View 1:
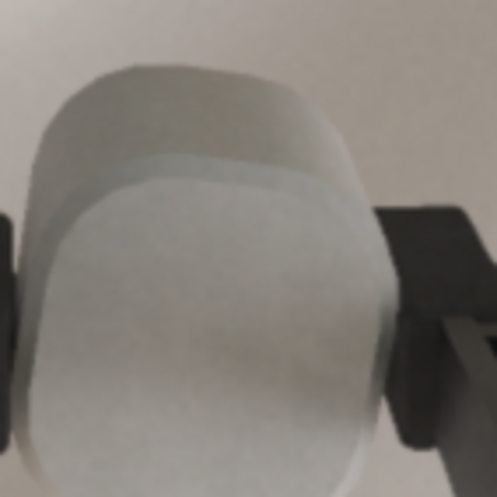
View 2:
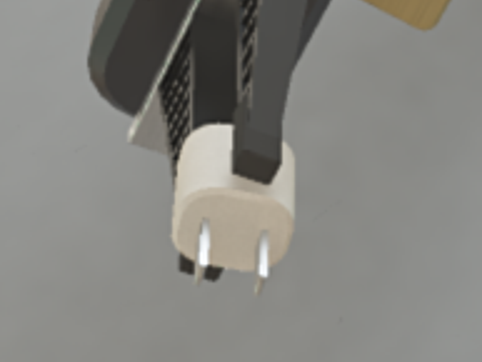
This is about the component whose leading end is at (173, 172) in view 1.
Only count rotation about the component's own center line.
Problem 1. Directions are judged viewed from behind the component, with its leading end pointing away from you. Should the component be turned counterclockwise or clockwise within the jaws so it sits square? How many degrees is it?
counterclockwise, 9°
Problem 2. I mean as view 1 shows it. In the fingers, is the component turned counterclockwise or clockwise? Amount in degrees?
clockwise, 9°
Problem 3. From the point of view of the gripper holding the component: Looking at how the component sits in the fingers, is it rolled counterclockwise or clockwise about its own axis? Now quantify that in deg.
clockwise, 9°
